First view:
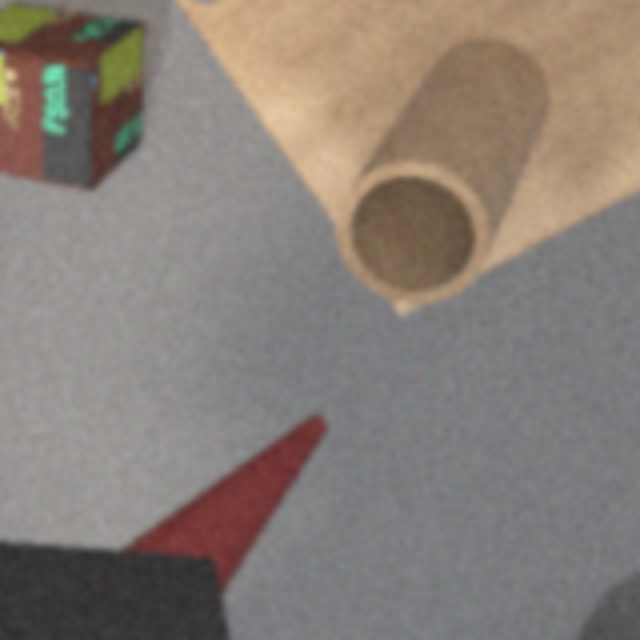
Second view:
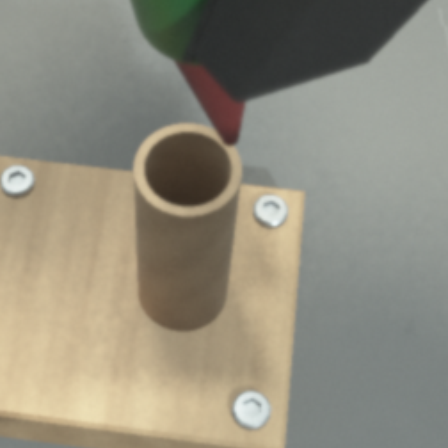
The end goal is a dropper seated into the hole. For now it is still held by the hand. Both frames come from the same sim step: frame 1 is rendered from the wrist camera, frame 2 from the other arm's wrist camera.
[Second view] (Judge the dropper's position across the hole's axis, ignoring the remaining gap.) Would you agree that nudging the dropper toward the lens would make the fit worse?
Yes

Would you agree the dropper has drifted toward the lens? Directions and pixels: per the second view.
Yes

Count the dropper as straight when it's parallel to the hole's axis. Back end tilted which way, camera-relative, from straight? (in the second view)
Toward the camera.

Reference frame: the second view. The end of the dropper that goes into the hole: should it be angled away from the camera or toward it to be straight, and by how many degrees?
Toward the camera, 11°

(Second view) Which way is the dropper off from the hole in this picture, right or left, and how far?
Right, 5 mm

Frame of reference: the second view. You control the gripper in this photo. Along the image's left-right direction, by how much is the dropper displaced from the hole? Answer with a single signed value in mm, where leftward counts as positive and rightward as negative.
-5 mm

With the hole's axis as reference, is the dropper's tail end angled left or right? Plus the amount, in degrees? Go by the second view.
Left, 6 degrees

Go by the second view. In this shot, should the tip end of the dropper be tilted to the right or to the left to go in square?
It should be tilted to the left.
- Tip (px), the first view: (317, 424)
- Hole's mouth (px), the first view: (411, 234)
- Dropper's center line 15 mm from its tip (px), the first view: (227, 518)
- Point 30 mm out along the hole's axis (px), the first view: (326, 393)
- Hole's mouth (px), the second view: (187, 168)
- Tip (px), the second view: (230, 138)
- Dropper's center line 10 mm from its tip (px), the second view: (223, 102)
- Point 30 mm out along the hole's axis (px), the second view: (193, 28)
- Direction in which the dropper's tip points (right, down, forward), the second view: [0.13, 0.35, 0.93]
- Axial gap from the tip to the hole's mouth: 21 mm
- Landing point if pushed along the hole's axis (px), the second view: (221, 225)
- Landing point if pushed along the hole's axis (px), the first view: (375, 316)
